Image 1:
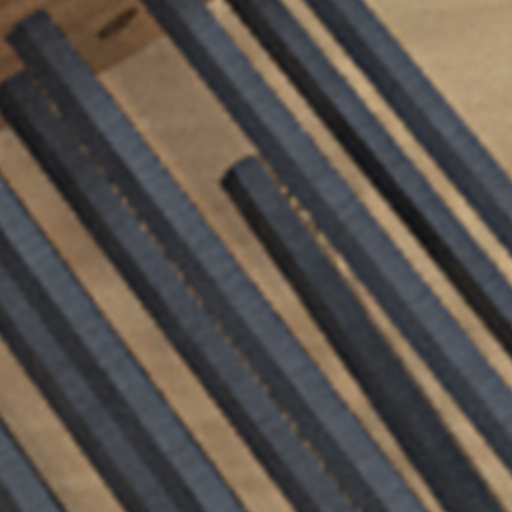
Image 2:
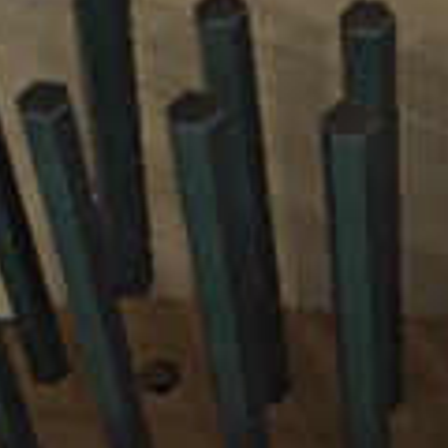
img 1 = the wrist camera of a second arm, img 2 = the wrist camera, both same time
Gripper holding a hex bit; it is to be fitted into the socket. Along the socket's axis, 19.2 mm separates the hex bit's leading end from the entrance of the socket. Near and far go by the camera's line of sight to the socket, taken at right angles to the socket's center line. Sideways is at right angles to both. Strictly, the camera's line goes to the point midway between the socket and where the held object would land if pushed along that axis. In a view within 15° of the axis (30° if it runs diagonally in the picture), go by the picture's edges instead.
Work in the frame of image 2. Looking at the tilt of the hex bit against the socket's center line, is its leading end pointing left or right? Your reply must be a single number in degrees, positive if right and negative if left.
-3
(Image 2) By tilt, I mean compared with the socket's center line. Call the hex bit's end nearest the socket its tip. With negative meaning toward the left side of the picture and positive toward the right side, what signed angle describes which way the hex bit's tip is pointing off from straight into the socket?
-3°
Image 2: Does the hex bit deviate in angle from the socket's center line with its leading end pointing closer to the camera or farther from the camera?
farther
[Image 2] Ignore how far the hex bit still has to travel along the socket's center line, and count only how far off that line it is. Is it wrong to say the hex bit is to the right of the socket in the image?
Yes
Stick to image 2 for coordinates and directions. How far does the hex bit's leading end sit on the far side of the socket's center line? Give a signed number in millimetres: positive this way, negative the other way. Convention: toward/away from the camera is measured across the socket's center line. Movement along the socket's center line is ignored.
0.3
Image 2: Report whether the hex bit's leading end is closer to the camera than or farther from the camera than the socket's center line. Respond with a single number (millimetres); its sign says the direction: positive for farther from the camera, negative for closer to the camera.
0.3
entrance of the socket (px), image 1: (117, 23)
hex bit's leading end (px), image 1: (238, 168)
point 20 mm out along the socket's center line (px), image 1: (237, 178)
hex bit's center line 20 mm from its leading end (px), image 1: (354, 335)
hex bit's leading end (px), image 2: (131, 280)
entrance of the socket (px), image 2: (158, 377)
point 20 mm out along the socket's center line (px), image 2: (137, 276)
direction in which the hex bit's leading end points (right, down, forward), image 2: [-0.04, 0.64, 0.77]
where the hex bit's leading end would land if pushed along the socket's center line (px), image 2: (152, 376)
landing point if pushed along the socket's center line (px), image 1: (124, 20)
